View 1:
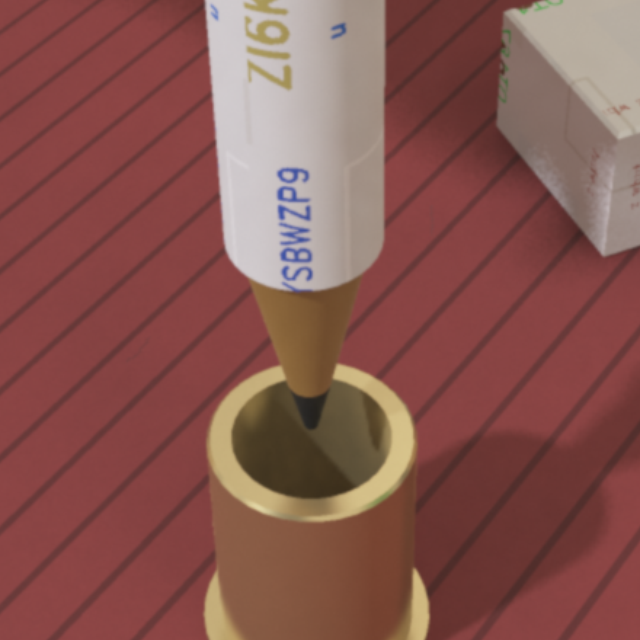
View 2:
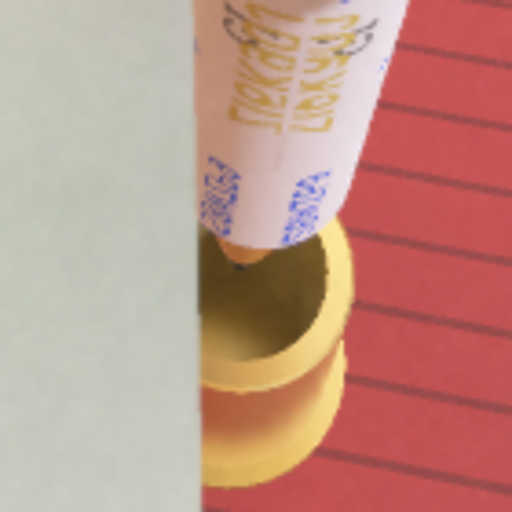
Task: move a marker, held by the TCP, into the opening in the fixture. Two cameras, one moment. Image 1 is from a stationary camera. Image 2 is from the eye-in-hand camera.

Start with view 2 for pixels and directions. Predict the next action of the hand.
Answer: It's lined up and straight, so slide it straight in.
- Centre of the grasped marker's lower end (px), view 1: (311, 424)
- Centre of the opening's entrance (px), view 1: (311, 435)
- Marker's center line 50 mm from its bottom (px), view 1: (297, 64)
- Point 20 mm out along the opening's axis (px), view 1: (307, 306)
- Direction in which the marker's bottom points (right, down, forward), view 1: [0.07, 0.75, 0.66]
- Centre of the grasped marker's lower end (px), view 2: (240, 263)
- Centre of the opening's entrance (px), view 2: (240, 268)
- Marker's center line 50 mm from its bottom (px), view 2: (282, 53)
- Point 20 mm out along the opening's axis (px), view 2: (250, 198)
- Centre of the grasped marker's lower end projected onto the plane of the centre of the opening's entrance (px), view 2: (239, 269)
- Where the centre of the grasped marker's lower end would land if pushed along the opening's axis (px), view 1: (311, 435)
